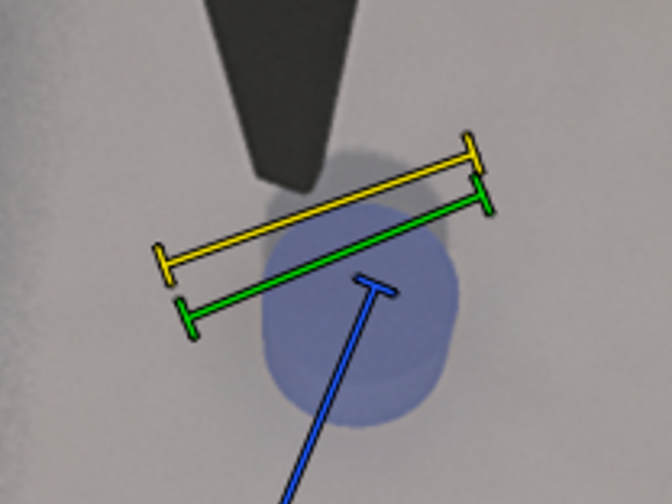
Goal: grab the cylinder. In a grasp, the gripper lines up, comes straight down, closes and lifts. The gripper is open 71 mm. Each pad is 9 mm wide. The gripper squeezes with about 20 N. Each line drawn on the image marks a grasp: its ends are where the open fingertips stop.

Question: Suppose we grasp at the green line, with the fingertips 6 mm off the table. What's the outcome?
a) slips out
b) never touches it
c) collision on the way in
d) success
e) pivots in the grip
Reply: a
